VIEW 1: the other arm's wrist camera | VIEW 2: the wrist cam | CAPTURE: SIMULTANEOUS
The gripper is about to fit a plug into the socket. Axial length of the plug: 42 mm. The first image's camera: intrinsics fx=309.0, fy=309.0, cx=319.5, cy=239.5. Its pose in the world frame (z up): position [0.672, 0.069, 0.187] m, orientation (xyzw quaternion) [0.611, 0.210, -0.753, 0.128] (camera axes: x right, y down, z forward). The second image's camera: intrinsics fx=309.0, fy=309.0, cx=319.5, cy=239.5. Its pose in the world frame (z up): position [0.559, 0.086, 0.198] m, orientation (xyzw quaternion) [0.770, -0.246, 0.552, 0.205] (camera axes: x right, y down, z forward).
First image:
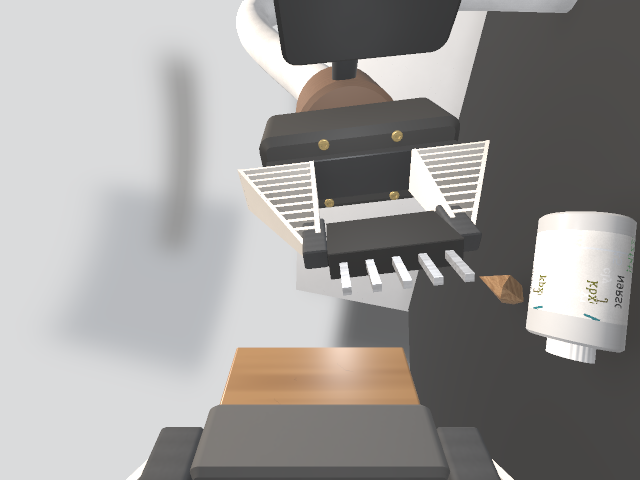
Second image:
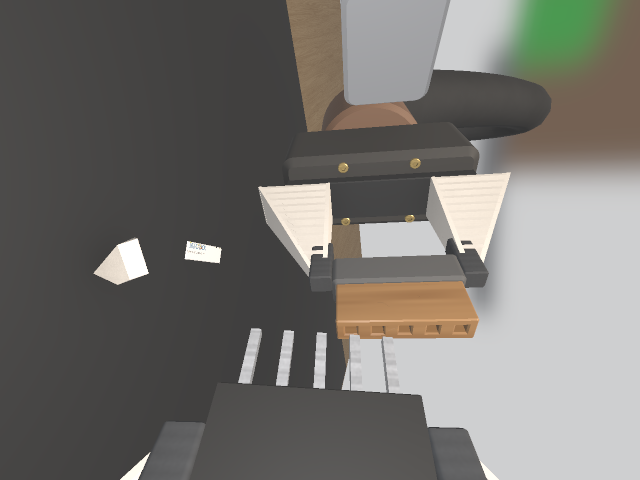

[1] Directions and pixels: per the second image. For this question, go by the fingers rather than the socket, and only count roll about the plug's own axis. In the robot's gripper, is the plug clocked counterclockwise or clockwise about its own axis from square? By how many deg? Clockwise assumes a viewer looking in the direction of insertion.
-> clockwise, 1°

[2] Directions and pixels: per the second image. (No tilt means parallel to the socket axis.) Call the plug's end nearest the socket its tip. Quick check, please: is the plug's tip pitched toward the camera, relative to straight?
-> Yes

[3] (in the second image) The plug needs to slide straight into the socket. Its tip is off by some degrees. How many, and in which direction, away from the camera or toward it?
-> 5 degrees, toward the camera.

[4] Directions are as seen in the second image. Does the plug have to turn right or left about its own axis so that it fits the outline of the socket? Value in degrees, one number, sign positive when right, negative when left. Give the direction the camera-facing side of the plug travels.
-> -8

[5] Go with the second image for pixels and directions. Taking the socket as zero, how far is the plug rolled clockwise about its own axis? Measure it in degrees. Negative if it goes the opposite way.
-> +8

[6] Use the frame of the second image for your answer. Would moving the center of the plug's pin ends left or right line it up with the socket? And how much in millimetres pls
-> right, 22 mm

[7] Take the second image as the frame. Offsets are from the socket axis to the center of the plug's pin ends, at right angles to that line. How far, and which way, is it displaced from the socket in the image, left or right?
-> 22 mm left

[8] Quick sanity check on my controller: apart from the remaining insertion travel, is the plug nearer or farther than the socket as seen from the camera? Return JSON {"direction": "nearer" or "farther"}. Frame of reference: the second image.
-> {"direction": "nearer"}

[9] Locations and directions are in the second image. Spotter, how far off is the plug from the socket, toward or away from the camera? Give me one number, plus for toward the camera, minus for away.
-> +15 mm

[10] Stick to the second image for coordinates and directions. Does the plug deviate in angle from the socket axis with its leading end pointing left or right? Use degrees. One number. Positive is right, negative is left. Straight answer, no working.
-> +1
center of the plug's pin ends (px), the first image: [407, 284]
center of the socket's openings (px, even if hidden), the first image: [319, 358]
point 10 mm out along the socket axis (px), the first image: [319, 329]
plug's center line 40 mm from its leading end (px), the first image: [380, 229]
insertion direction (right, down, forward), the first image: [0.00, 0.47, -0.88]
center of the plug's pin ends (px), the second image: [321, 335]
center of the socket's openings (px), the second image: [405, 330]
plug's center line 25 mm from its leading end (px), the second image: [315, 456]
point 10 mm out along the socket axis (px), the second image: [411, 361]
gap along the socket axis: 12 mm
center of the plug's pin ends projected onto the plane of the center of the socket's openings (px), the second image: [323, 299]
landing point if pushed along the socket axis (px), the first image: [420, 315]
